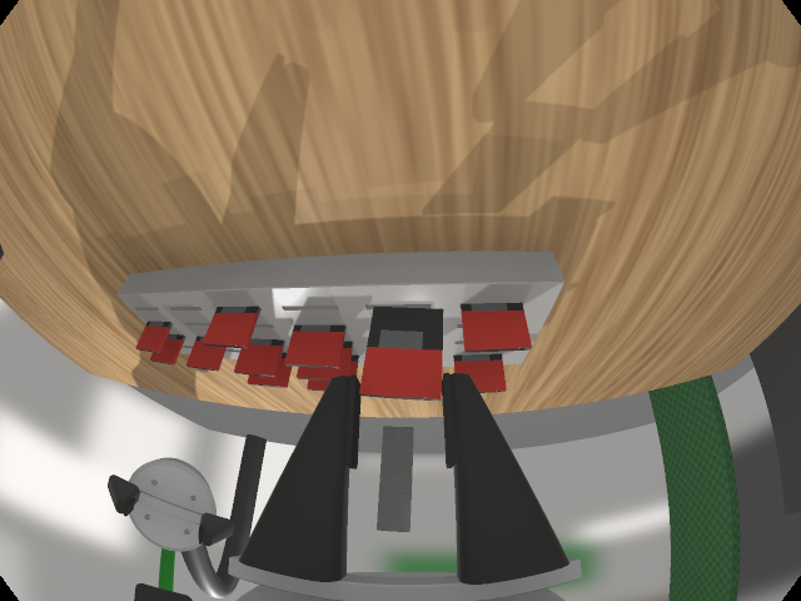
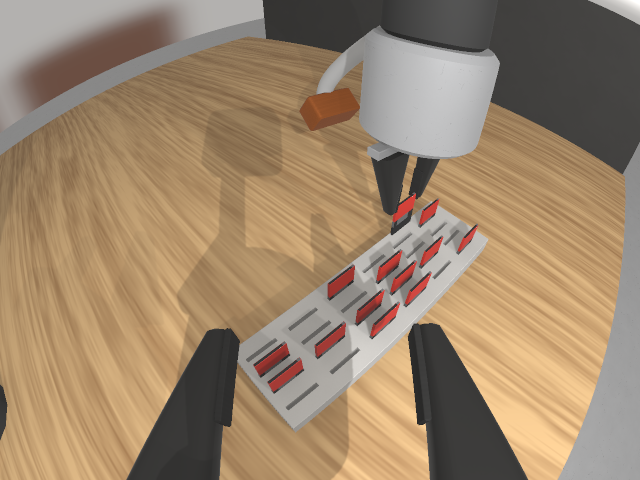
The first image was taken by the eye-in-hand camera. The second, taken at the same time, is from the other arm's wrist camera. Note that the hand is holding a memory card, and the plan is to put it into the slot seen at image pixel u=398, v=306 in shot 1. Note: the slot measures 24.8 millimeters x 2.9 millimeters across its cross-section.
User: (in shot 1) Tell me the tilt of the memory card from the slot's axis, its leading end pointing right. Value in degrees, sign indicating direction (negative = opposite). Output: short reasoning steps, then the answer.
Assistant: Leading end at [408, 309]
30 mm back along its center line: [400, 391]
If it were straight, that would be at [405, 391]
The difference has a component of 4.8 px left
At about 3.4 px/mm, that's 4.8 / 3.4 = 1.4 mm
Its tail end leans asin(1.4 / 30) = 3° that way, so its leading end points right
Answer: 3

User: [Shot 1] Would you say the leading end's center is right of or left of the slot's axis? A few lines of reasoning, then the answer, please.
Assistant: Leading end at [408, 309], slot at [398, 306]
Gap along the axis ≈ 6.4 mm
Pushed straight in, it lands at [408, 294]
Its miss has a component of 10.3 px right
Scale that way ≈ 2.72 px/mm
Offset = 10.3 / 2.72 = 3.8 mm
Answer: right

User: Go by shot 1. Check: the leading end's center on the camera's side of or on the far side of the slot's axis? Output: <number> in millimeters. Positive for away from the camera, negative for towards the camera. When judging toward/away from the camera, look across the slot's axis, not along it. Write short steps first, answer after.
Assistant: Shot 1: leading end at [408, 309], slot at [398, 306]
Shot 2: leading end at [400, 227], slot at [402, 240]
Let g be the gap along the axis, d the offset away from shot 1's camera, and s the offset to the right in shot 1
s ≈ 3.8 mm
In shot 1 it looks 0.5 mm out along the axis: 0.81 g + 0.59 d - 0.01 s = 0.5
In shot 2 it looks 9.9 mm out along the axis: 0.69 g - 0.41 d + 0.6 s = 9.9
Solving: g = 6.4 mm, d = -7.8 mm
Answer: -7.8
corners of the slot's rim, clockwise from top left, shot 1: [365, 305], [430, 304], [430, 308], [366, 309]
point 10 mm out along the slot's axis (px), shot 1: [396, 329]
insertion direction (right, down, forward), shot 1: [0.04, -0.79, 0.61]
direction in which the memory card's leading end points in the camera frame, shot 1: [0.09, -0.80, 0.60]
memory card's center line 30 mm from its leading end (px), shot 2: [405, 201]
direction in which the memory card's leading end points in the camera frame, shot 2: [0.05, 0.62, 0.78]
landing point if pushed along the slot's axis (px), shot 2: [399, 232]
